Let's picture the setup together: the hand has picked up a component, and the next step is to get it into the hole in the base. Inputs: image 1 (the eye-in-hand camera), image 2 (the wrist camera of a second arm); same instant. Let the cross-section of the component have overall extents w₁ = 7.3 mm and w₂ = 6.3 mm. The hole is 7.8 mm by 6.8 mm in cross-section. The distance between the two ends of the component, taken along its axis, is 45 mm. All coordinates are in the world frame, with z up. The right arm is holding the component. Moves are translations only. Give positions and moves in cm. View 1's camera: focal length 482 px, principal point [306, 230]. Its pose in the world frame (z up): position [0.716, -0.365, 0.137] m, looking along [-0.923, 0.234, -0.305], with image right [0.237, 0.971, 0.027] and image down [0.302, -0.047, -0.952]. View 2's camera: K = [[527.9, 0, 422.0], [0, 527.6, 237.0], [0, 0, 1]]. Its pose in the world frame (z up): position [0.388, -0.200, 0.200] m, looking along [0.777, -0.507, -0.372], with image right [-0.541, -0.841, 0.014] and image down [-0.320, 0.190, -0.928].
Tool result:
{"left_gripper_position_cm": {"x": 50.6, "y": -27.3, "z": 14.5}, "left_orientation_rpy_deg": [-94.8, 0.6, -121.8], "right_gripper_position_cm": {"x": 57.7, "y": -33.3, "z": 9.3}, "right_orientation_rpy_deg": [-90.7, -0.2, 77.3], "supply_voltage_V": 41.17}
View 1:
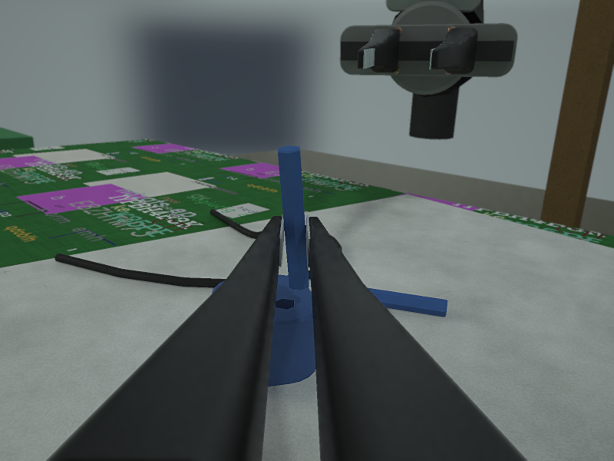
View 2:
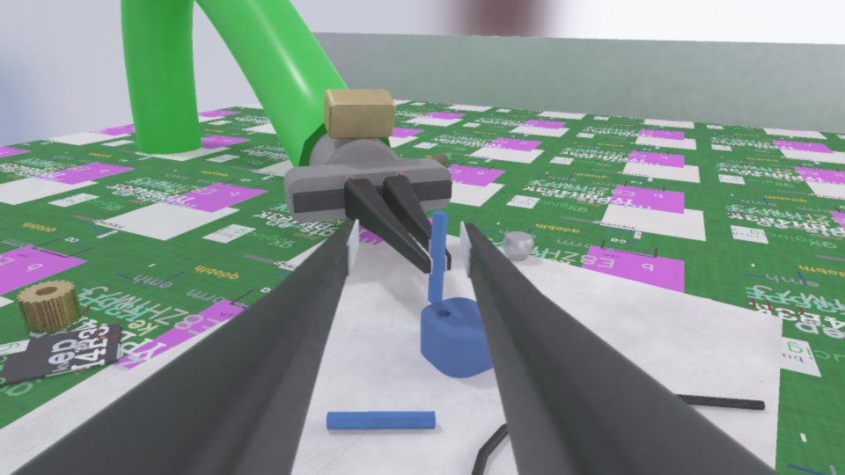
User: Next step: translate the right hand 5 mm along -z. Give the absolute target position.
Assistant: {"x": 57.7, "y": -33.3, "z": 8.8}
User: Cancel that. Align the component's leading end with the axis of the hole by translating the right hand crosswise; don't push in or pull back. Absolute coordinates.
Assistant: {"x": 57.5, "y": -33.7, "z": 9.3}
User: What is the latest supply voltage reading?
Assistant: 41.17 V
